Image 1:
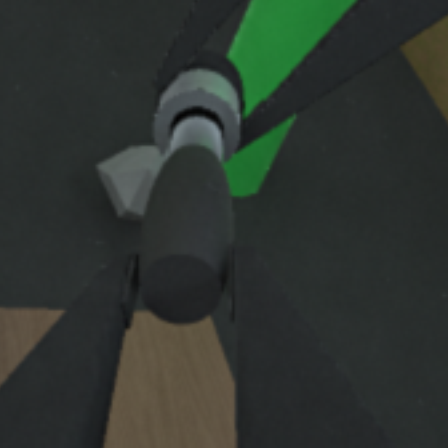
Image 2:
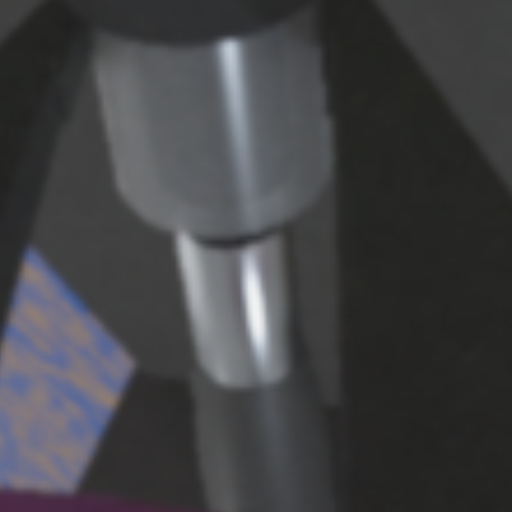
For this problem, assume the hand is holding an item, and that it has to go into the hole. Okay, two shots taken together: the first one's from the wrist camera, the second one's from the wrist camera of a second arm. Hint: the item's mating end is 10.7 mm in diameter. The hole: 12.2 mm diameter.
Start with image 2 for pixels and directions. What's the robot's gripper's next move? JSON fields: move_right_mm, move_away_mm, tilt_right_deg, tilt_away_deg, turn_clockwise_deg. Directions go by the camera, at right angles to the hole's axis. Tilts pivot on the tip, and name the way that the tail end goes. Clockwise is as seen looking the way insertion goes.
{"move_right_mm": -0.1, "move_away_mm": 0.3, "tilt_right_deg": 0, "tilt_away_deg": 0, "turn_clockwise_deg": 0}
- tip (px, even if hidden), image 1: (197,140)
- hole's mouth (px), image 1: (196,132)
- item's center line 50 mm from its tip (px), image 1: (186,241)
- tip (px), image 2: (231,211)
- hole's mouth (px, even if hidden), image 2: (224,163)
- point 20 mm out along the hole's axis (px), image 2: (244,311)
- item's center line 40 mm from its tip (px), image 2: (266,464)
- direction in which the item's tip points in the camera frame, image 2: [-0.08, -0.84, -0.53]
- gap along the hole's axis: 5.9 mm
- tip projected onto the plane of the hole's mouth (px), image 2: (225,164)
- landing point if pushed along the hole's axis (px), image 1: (197,132)
